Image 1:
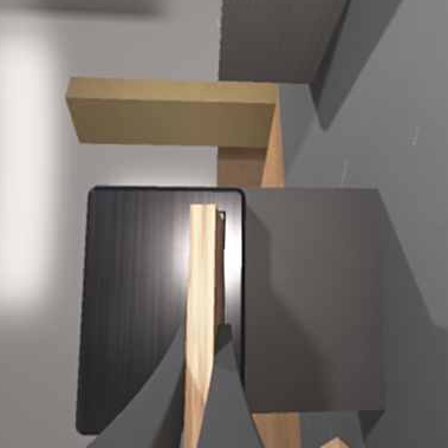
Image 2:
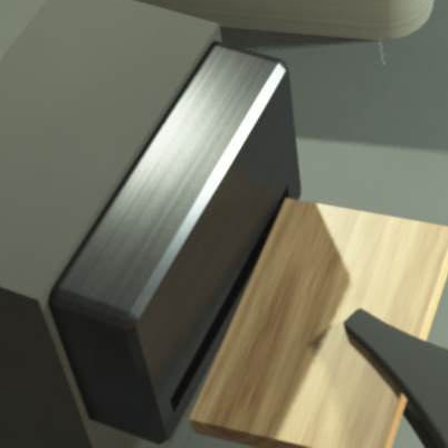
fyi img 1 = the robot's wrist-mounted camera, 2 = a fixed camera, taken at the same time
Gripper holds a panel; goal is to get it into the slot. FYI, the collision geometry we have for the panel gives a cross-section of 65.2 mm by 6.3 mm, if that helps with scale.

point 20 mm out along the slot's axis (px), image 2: [308, 318]
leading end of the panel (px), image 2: [242, 308]
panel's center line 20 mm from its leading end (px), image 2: [318, 324]
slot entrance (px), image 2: [234, 293]

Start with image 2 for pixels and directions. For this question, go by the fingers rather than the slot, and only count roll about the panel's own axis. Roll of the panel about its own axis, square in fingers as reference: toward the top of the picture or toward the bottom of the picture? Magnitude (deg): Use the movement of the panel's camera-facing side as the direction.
0°

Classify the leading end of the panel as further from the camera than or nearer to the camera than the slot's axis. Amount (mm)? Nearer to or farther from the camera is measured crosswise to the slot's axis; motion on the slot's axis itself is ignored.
nearer, 1.7 mm

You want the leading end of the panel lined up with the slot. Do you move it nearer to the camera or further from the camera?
further
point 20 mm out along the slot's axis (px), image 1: [215, 320]

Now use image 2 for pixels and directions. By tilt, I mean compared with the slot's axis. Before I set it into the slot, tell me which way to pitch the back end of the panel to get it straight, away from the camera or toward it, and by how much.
Away from the camera by 2°
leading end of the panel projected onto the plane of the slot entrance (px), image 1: [213, 319]

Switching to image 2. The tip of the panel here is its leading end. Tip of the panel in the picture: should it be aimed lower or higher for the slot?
higher

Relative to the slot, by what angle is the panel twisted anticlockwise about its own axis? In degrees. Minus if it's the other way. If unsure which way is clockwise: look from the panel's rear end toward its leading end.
0
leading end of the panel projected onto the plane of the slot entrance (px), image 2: [228, 304]
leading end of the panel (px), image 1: [213, 321]
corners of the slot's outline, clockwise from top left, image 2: [287, 185], [289, 201], [174, 414], [170, 399]
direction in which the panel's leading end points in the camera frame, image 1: [0.00, 0.22, 0.98]
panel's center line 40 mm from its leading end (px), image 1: [202, 340]
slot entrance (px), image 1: [214, 309]
